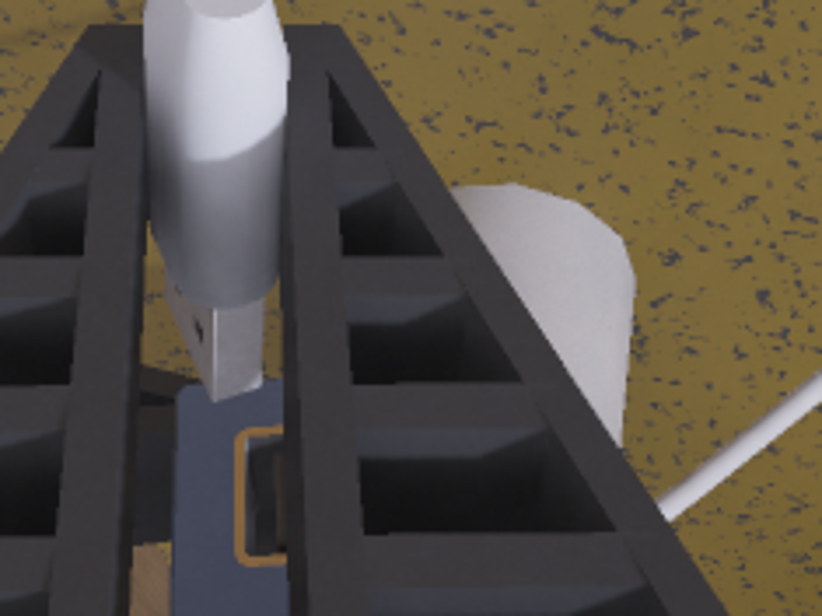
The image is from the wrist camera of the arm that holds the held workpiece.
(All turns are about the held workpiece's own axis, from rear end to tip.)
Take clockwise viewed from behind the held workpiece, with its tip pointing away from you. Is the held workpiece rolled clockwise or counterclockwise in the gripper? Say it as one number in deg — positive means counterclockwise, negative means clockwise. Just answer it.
21
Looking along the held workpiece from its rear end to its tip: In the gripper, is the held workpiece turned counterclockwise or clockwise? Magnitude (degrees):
21° counterclockwise
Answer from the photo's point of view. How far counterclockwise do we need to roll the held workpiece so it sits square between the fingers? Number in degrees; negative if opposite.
-21
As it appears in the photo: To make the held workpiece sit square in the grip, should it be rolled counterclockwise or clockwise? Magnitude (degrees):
21° clockwise
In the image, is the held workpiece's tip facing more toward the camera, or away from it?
away
